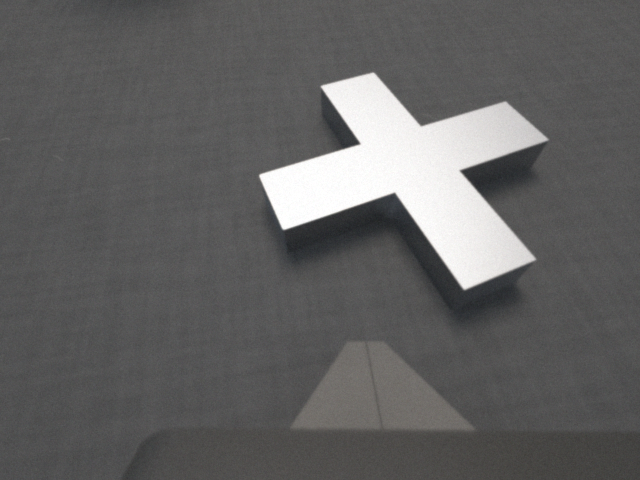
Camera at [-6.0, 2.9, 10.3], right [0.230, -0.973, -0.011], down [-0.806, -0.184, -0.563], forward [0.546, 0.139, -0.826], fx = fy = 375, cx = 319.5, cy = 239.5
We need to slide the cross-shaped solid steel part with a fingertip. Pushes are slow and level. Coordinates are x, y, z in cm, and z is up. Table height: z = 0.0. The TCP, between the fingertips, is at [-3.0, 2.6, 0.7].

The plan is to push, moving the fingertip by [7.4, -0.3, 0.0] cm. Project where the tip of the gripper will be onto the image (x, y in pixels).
[406, 161]

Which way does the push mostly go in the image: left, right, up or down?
up

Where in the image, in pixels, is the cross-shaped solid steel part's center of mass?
[405, 171]

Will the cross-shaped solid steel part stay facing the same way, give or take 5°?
Yes.

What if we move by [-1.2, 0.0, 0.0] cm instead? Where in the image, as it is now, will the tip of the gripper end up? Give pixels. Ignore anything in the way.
[356, 409]

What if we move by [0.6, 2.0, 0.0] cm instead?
[296, 322]
